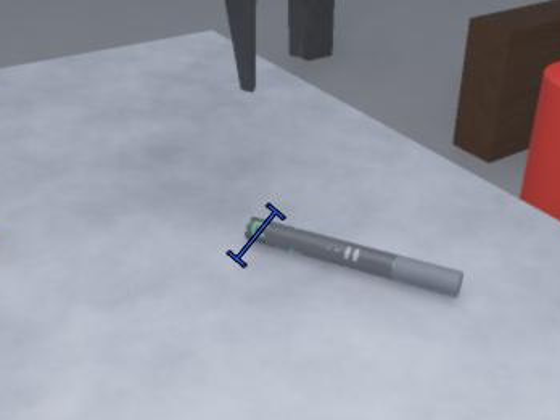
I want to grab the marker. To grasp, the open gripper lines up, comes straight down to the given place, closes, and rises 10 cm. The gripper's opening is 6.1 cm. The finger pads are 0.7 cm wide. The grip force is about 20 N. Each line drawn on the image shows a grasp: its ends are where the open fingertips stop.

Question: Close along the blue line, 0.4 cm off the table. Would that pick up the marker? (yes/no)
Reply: yes
